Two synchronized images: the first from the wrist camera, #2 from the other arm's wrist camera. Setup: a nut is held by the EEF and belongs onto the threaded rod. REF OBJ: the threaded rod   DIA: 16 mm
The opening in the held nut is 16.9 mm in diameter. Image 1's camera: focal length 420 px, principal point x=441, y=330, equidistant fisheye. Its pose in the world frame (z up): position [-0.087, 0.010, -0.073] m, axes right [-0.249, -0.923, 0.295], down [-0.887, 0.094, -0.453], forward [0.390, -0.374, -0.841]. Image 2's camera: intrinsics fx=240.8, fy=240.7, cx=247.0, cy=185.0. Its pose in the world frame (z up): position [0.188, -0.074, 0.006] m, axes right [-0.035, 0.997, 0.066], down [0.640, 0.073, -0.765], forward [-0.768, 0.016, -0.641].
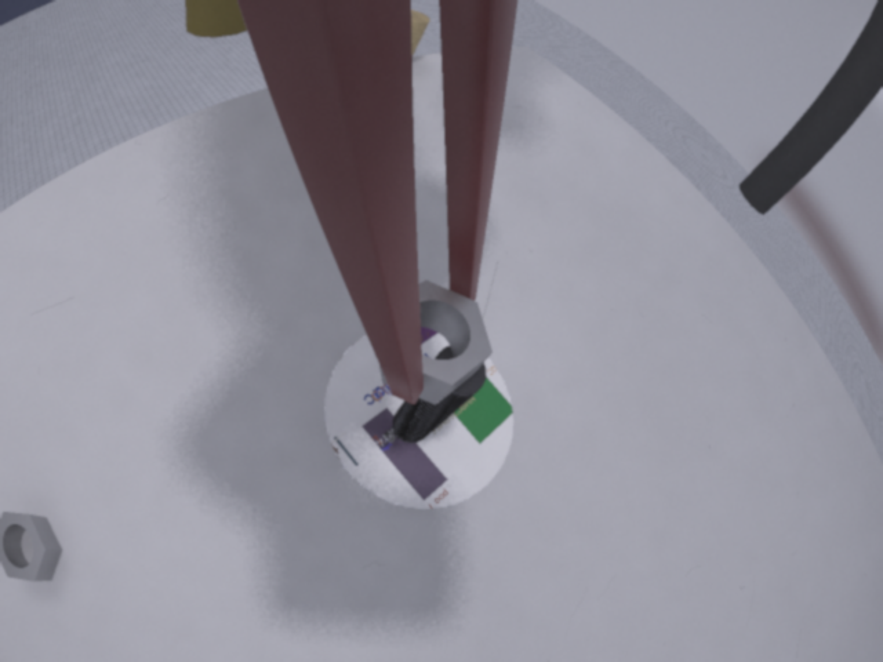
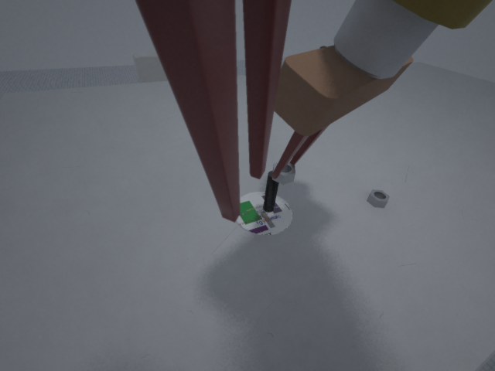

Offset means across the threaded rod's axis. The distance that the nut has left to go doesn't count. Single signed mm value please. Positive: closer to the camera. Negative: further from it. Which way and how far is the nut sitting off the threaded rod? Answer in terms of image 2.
3.6
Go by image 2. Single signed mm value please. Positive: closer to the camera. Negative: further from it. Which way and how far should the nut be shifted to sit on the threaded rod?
-3.6
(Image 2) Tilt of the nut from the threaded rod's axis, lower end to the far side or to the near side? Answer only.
far side
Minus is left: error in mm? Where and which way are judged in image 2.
10.9 mm
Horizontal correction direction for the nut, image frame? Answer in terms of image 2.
left
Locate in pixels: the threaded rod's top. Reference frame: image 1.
x=461, y=368
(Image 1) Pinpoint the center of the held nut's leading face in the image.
x=423, y=353
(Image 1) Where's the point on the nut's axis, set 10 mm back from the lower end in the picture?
x=434, y=336
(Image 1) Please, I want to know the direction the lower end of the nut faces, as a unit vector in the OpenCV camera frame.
[-0.30, 0.49, 0.82]
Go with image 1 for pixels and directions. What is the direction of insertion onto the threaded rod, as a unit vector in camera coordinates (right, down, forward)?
[-0.30, 0.45, 0.84]
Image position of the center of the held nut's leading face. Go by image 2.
x=282, y=176
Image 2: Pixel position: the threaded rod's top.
x=274, y=174
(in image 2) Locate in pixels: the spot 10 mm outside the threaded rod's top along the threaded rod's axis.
x=275, y=167
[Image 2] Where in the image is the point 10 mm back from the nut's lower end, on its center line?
x=283, y=170
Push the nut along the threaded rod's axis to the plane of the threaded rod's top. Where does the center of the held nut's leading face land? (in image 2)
x=282, y=177
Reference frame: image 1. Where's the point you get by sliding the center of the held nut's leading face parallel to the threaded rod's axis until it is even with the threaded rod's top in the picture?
x=422, y=354
